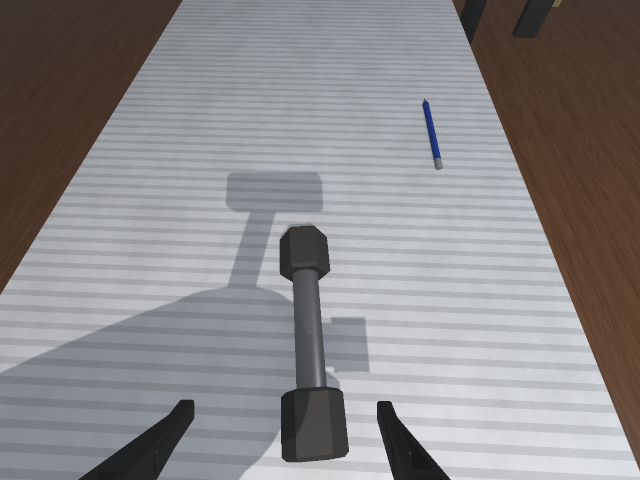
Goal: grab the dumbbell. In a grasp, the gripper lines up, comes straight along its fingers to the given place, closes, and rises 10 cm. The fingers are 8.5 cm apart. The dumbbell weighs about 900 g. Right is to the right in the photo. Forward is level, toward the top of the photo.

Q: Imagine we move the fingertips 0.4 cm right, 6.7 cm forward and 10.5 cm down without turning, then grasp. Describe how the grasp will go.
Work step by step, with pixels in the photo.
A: Open fingertips: (257, 330) and (356, 331)
Their height above the table: 2.2 cm
Way in: clear.
The fingers overlap it by 1.5 cm from their tips.
Width at the pads: 2.3 cm
Once gripped, the pads press on it about 5° from head-on.
Weight: about 900 g
Center of mass: (308, 327)
The pads can hold that.
Answer: It's held firmly, and lifts cleanly.

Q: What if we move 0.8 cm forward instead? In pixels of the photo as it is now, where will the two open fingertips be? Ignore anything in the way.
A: (198, 389) and (375, 390)

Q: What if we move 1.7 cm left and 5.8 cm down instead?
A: (199, 416) and (336, 417)

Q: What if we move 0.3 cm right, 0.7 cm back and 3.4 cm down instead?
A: (218, 427) and (374, 429)

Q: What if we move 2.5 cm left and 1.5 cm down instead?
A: (154, 411) and (322, 412)

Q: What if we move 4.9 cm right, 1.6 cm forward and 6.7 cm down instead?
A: (306, 390) and (432, 391)

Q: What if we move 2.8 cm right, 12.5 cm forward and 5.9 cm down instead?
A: (284, 244) and (386, 245)

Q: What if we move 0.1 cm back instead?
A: (194, 410) and (376, 412)

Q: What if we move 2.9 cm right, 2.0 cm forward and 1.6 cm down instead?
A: (265, 368) and (422, 369)
